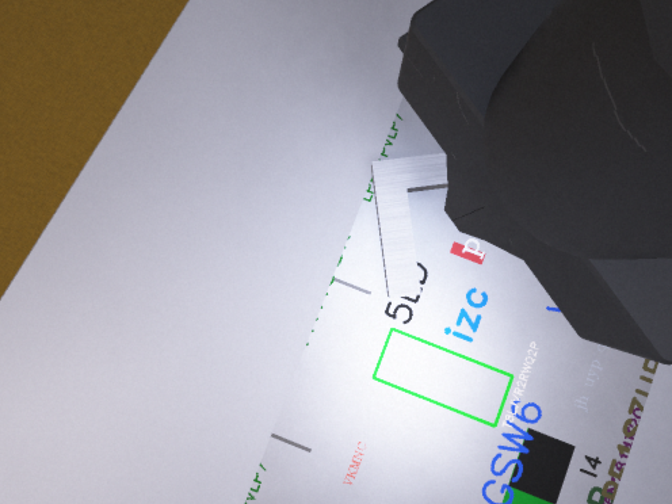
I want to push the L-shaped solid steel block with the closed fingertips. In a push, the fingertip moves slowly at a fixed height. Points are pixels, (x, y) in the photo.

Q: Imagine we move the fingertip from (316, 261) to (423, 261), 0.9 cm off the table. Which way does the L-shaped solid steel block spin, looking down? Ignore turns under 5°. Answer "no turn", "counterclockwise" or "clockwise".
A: counterclockwise

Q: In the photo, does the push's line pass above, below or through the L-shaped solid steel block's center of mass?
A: Below it
